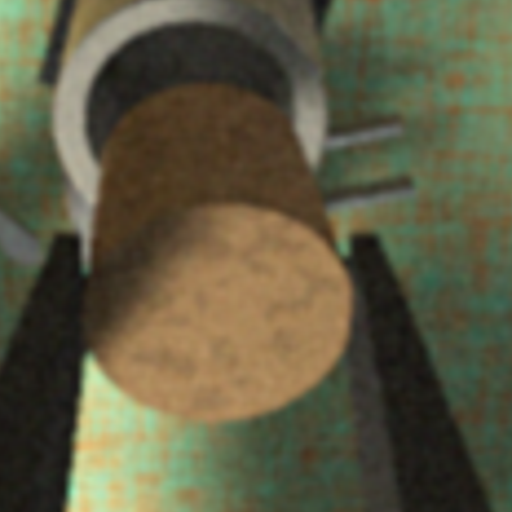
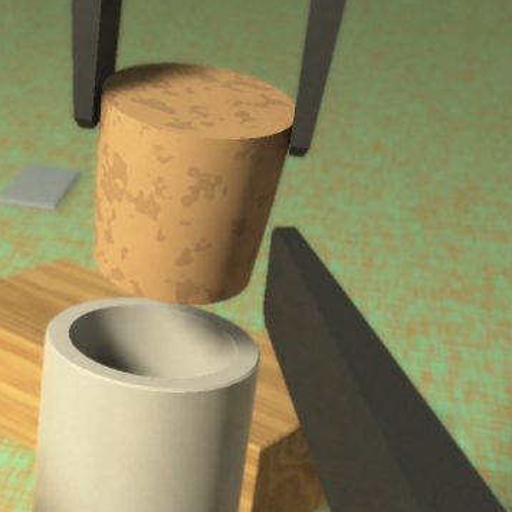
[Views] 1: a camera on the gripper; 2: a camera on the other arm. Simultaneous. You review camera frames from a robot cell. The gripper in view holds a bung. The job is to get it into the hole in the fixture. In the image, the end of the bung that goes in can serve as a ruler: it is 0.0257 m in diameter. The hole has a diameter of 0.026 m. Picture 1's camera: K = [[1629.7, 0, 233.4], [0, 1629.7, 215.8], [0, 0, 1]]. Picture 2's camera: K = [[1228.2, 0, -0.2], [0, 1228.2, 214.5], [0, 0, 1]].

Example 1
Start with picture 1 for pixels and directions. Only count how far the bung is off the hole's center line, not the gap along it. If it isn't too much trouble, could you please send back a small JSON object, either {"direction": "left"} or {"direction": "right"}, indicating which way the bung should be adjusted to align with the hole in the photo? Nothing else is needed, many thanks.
{"direction": "left"}
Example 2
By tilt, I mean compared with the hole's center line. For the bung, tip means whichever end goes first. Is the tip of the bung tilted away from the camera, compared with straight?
No
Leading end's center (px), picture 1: (203,173)
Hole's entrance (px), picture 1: (190,122)
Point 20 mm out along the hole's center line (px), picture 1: (188,194)
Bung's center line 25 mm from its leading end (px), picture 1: (216,307)
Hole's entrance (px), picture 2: (152,339)
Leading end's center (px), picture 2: (171,263)
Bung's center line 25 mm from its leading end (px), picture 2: (197,109)
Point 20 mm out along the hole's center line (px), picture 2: (166,217)
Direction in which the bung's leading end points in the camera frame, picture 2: [-0.08, 0.88, 0.47]
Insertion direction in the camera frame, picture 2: [-0.06, 0.94, 0.33]
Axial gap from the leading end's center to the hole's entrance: 13 mm
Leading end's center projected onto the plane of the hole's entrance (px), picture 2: (162,343)
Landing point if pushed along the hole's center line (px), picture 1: (204,127)
